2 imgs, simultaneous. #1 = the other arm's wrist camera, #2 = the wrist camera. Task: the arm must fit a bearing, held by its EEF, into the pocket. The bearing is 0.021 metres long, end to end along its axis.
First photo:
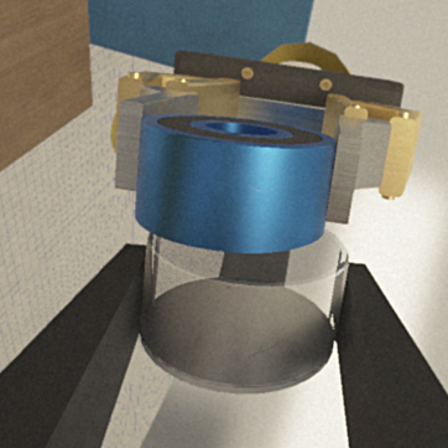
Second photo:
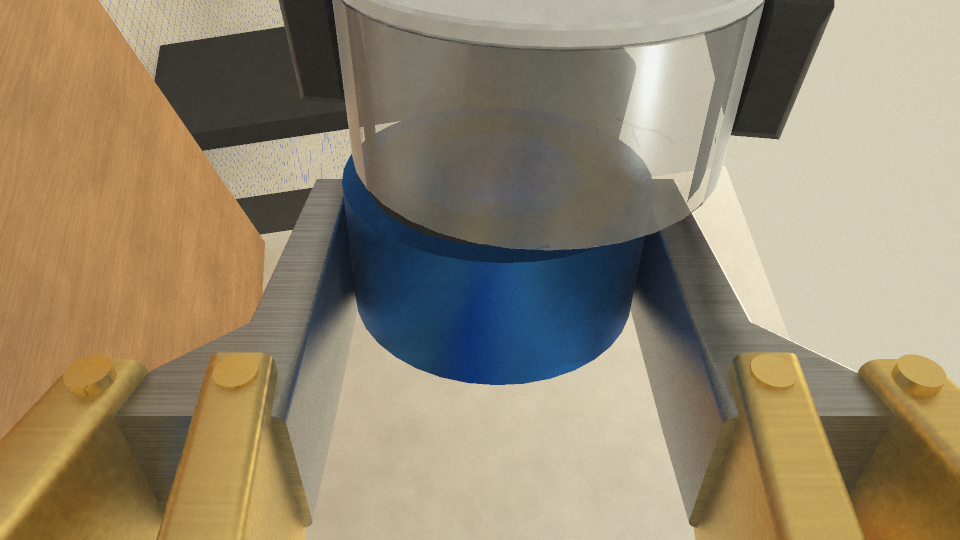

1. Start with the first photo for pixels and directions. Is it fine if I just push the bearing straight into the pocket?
No. Move the bearing 5.2 mm right and 2.1 mm to the far side. Then guide it straight in.
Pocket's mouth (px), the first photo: (251,239)
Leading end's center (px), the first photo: (232,216)
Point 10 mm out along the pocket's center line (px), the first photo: (256,200)
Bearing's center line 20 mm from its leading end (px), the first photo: (241,134)
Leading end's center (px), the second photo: (497,171)
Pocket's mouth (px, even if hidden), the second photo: (534,143)
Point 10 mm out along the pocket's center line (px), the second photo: (530,204)
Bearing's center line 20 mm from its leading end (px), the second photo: (493,278)
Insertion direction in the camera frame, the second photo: [0.00, -0.78, -0.62]
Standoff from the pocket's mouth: 6.0 mm
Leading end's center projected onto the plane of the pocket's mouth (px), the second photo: (498,133)
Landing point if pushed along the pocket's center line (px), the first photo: (229,240)
